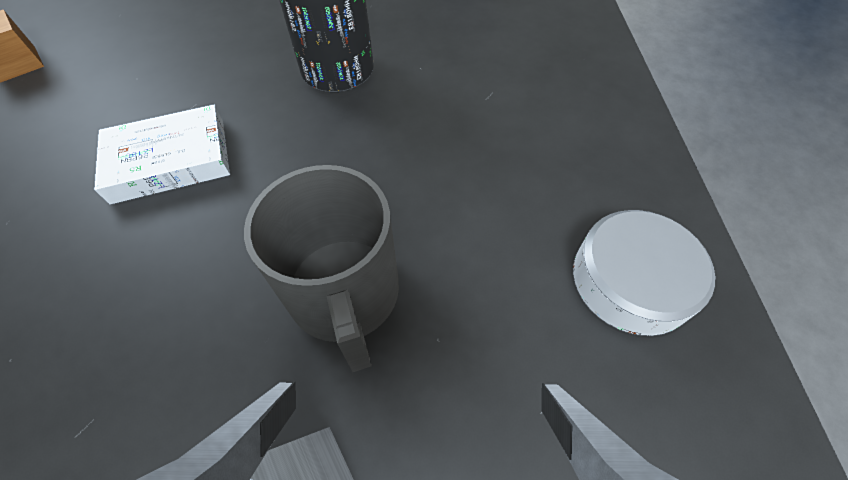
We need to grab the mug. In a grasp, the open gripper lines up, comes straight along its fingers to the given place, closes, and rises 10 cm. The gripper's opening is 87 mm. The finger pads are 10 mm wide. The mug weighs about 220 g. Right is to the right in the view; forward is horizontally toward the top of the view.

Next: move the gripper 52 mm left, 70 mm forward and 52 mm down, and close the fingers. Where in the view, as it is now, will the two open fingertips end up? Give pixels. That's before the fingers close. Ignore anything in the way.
(243, 282) and (404, 283)

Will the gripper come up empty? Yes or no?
Yes

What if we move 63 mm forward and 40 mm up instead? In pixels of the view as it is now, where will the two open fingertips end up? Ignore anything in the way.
(294, 185) and (541, 185)

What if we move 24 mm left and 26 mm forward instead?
(244, 326) and (469, 327)

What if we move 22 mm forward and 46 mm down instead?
(328, 368) and (513, 369)

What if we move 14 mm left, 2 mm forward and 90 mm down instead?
(312, 430) and (476, 431)

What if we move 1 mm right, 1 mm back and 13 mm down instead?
(307, 404) and (536, 406)

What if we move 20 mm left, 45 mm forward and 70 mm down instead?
(305, 338) and (465, 339)

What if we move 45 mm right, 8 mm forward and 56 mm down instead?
(424, 403) and (609, 405)

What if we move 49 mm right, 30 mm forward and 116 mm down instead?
(432, 386) and (574, 387)
